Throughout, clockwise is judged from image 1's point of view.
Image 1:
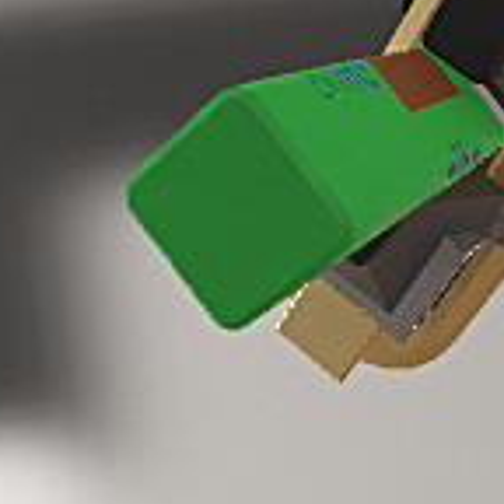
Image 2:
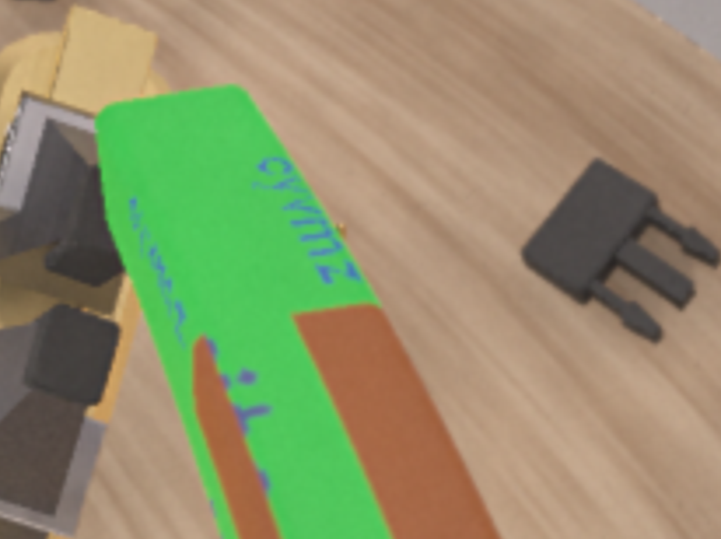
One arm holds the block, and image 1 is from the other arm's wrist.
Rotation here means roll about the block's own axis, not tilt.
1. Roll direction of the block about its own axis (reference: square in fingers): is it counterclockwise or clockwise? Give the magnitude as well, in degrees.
clockwise, 17°
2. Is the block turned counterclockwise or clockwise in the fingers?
clockwise
